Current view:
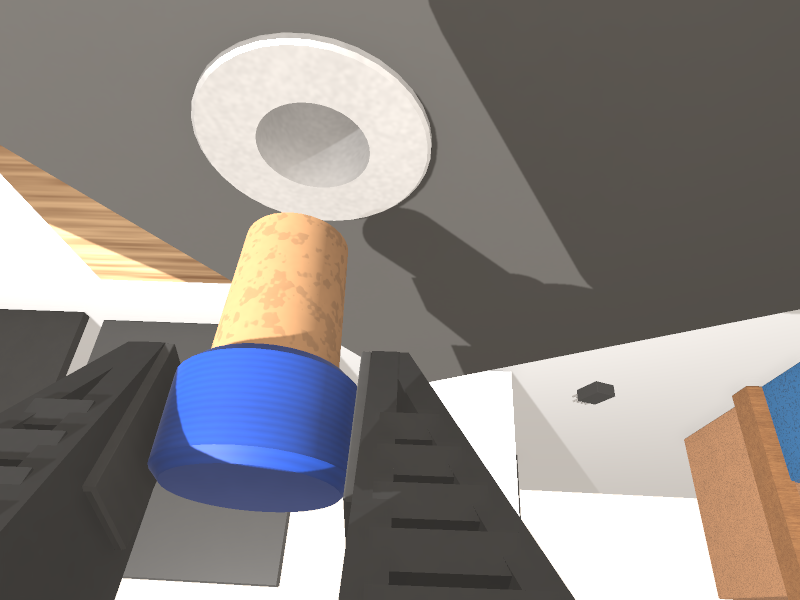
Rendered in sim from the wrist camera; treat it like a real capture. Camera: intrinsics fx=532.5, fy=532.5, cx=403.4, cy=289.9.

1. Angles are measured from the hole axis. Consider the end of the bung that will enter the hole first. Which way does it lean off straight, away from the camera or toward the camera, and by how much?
Away from the camera, 4°
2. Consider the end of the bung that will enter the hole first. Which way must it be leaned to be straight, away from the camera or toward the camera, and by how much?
Toward the camera, 4°
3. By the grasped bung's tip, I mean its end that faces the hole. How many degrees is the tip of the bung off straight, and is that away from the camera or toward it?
4°, away from the camera
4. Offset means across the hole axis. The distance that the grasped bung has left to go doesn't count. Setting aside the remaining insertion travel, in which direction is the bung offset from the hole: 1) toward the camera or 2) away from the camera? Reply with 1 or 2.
2
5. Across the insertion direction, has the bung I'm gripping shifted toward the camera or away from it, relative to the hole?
It has shifted away from the camera.
